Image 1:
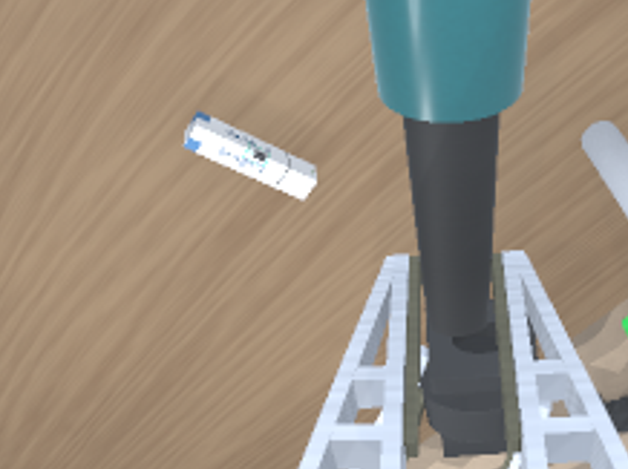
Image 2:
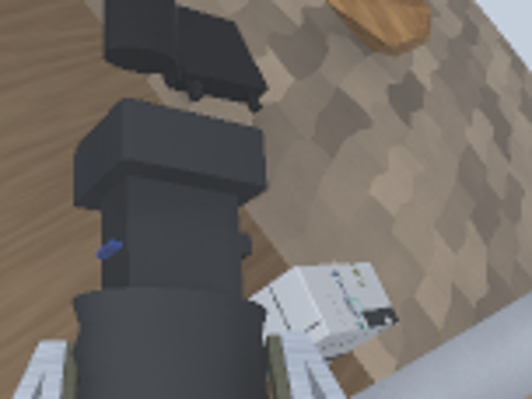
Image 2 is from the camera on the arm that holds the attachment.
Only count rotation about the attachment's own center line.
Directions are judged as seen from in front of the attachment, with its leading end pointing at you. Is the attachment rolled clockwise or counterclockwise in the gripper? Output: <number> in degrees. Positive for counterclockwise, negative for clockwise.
28.9

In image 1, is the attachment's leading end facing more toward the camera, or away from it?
toward
